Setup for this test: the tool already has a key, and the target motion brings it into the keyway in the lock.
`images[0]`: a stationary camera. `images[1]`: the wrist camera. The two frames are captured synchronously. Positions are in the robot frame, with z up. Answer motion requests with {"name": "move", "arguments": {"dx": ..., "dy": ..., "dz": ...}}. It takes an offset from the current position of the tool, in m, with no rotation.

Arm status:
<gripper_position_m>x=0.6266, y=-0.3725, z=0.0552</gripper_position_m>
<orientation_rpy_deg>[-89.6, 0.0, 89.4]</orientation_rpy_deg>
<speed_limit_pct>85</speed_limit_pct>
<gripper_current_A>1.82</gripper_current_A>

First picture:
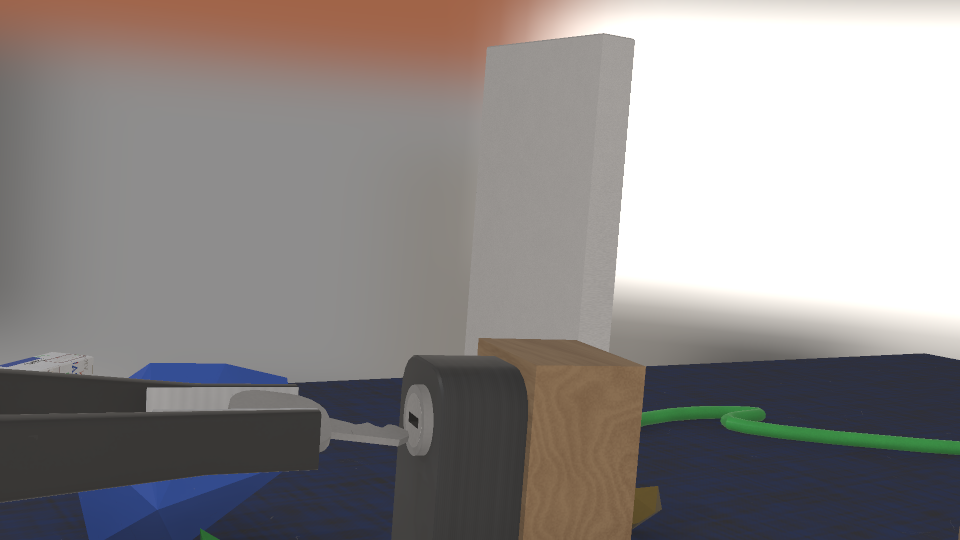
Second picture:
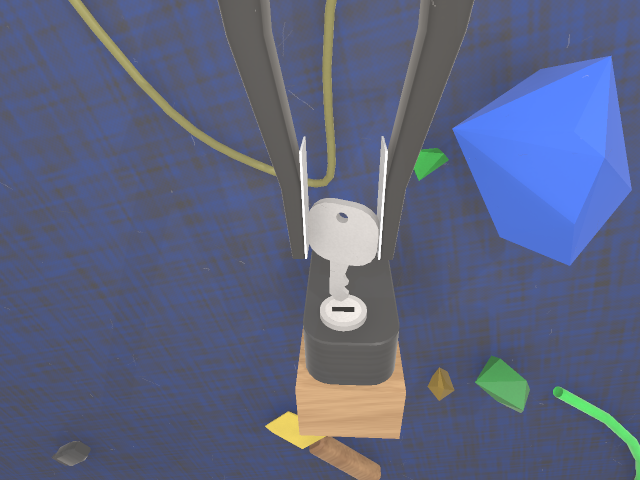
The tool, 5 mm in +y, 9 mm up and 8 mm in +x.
{"name": "move", "arguments": {"dx": 0.0080, "dy": 0.0050, "dz": 0.0090}}
